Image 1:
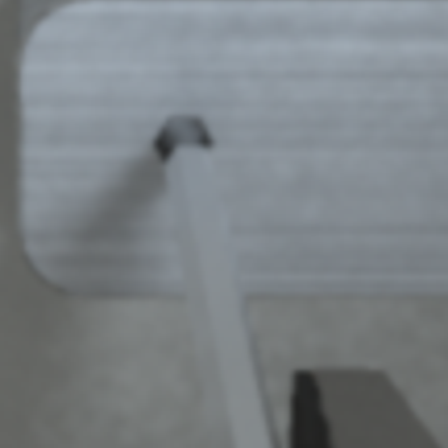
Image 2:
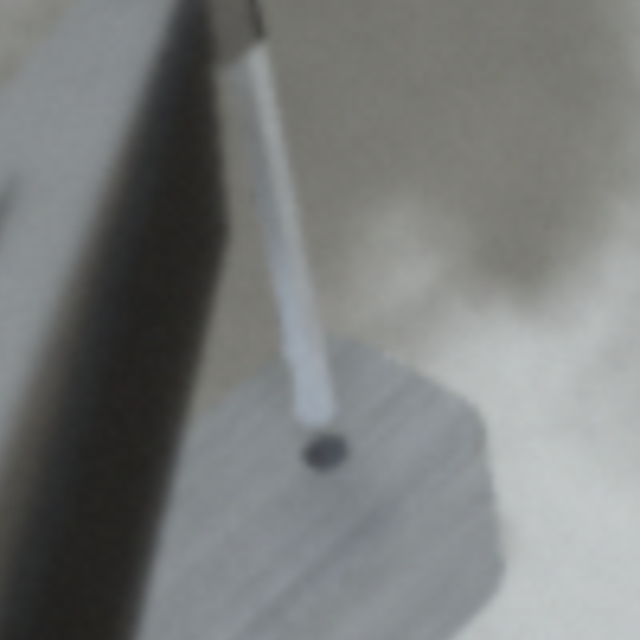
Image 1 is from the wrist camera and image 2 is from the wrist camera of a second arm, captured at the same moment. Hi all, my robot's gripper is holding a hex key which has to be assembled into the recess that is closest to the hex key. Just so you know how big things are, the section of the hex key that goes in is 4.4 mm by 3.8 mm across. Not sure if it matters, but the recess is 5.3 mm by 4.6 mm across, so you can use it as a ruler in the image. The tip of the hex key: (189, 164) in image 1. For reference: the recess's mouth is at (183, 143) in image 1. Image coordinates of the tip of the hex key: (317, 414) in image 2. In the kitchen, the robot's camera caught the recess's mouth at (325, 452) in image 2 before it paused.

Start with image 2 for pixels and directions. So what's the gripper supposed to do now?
It's lined up and straight, so push it straight in.

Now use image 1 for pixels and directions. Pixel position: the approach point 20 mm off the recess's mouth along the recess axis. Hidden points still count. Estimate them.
(197, 220)

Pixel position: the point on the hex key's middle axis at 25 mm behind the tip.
(210, 270)

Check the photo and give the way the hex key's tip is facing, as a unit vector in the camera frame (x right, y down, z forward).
[0.00, -0.43, 0.90]

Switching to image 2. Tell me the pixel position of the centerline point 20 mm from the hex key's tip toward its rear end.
(290, 282)

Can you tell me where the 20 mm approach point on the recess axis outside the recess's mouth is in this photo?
(299, 323)

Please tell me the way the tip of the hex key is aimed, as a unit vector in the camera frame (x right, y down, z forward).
[0.06, 0.78, 0.62]

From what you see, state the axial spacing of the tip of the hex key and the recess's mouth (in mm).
6.2

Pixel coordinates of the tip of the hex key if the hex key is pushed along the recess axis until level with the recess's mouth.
(325, 453)

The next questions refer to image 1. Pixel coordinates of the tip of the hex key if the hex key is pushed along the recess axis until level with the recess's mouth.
(185, 142)
